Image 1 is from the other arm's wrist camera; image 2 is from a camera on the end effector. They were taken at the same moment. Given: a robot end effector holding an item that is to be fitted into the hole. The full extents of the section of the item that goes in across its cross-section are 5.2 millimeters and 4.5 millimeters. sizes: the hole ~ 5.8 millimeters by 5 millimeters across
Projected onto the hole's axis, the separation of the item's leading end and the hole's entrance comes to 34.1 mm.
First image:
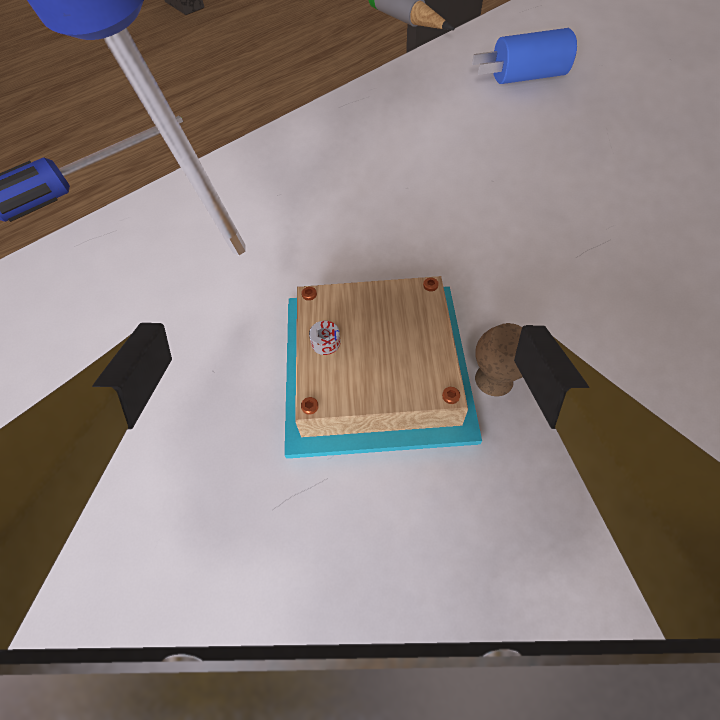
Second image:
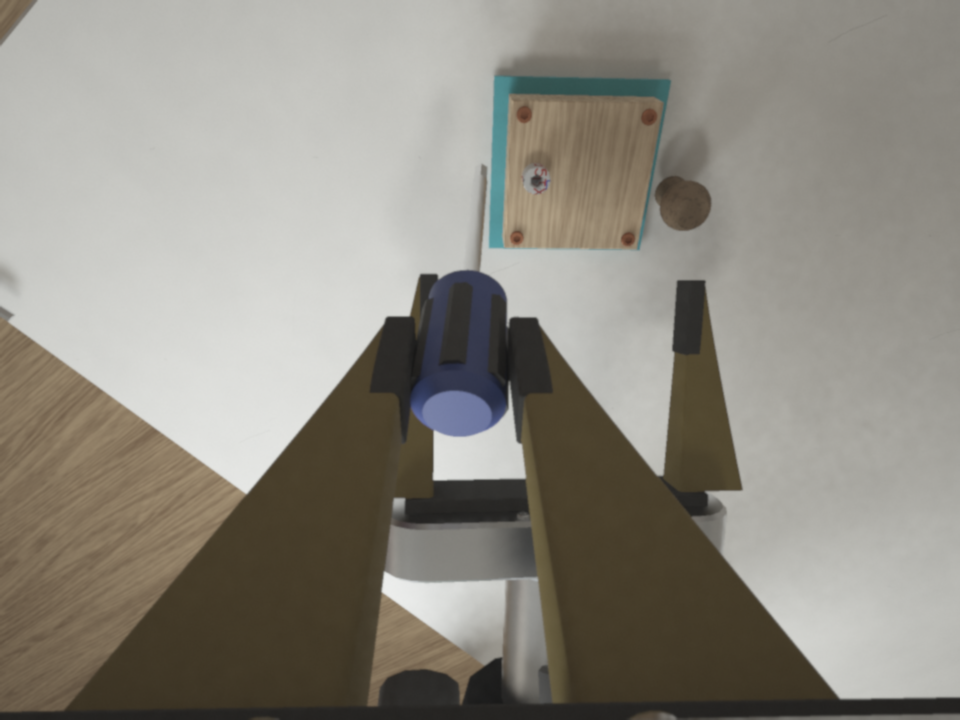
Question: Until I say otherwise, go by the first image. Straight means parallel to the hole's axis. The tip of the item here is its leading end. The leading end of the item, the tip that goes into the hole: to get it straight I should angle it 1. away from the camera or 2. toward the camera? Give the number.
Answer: 2

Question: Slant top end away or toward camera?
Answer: away

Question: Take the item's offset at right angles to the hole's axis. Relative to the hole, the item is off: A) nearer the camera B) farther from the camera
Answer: B

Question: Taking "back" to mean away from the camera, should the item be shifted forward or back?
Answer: forward

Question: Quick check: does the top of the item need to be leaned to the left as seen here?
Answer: No.

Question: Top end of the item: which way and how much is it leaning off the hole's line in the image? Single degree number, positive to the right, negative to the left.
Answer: -6°

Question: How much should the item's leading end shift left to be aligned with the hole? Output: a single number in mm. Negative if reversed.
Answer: -22

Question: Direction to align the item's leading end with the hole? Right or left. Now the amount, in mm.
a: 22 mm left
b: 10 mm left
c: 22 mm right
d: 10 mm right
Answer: c
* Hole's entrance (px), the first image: [323, 332]
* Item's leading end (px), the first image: [239, 249]
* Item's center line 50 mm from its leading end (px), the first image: [172, 132]
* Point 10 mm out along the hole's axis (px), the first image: [321, 316]
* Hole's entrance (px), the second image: [536, 181]
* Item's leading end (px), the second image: [481, 169]
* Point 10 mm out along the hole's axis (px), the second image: [539, 187]
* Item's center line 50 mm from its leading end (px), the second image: [474, 241]
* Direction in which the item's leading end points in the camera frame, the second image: [0.05, -0.68, 0.73]
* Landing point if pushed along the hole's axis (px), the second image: [479, 148]
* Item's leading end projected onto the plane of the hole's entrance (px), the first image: [261, 310]
